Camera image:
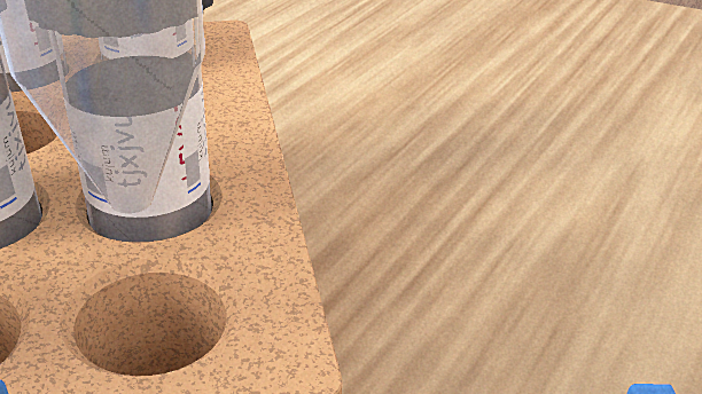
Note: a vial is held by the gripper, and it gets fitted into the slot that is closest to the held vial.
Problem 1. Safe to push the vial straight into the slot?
Yes. It's lined up and straight, so guide it straight in.
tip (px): (131, 201)
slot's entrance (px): (149, 312)
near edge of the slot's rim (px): (157, 366)
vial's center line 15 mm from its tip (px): (117, 114)
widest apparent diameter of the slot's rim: 155 px
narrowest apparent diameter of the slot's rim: 101 px
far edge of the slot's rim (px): (141, 265)
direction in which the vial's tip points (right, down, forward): [0.03, 0.75, 0.66]
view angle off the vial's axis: 57.3°
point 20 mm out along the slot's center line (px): (134, 219)
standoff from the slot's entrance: 23 mm
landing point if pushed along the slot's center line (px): (148, 310)
